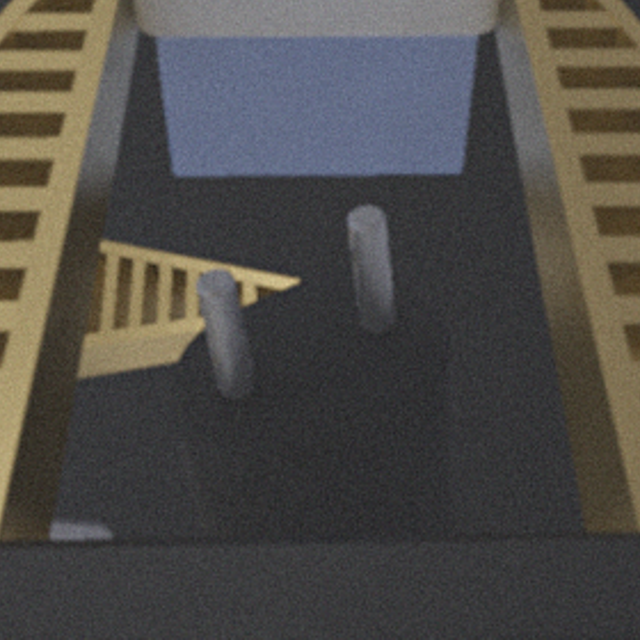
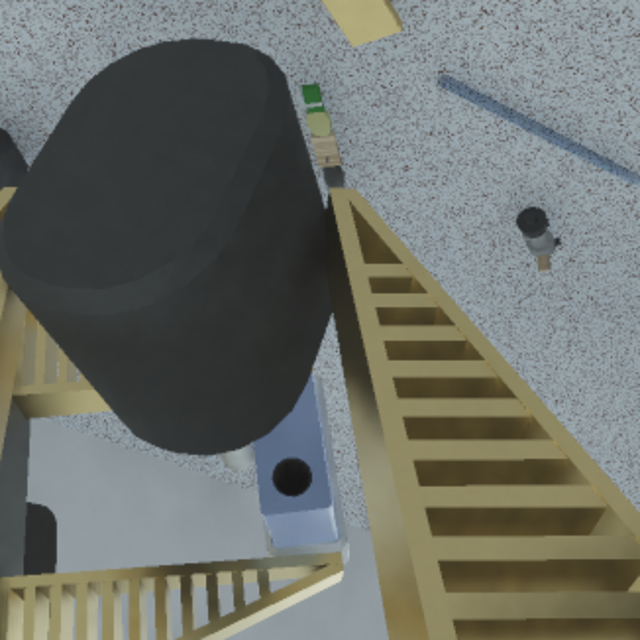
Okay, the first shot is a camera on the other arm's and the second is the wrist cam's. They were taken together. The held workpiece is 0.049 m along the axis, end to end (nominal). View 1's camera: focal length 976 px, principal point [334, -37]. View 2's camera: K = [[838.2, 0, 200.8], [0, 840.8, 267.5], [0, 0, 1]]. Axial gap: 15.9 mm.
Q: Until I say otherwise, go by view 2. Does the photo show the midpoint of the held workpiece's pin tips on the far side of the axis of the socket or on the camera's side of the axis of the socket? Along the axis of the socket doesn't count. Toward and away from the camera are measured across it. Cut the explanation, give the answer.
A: camera's side
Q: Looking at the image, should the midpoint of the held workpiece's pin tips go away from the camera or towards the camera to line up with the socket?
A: away
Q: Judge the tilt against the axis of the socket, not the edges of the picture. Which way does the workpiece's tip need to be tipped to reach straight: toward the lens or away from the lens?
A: Away from the lens, by 6.9°.
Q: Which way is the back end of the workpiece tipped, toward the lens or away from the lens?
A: Away from the lens
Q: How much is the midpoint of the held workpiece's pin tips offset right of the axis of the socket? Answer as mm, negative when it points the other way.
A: -2.0
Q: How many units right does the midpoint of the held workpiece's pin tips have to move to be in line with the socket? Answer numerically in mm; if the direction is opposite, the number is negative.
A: 2.0
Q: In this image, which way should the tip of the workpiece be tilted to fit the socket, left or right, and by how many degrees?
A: Left, 6.1 degrees
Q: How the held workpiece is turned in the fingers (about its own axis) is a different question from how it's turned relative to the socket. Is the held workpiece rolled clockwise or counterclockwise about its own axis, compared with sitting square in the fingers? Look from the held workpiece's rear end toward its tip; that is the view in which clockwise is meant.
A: clockwise
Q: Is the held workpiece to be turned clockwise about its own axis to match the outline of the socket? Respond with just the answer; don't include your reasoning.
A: no
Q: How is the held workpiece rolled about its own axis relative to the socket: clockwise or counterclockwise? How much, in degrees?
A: clockwise, 25.2°
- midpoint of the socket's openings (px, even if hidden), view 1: [317, 137]
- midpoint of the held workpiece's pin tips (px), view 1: [292, 246]
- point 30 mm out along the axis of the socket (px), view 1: [318, 309]
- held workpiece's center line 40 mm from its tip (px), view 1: [327, 468]
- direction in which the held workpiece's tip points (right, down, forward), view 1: [-0.10, -0.88, -0.47]
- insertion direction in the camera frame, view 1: [0.01, -0.82, -0.58]
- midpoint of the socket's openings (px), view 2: [284, 417]
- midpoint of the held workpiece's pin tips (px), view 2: [264, 395]
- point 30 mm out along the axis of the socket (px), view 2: [261, 327]
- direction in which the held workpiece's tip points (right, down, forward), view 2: [0.31, 0.59, 0.75]
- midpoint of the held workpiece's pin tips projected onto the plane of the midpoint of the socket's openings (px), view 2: [276, 436]
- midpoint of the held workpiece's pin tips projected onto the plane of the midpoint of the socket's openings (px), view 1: [289, 148]
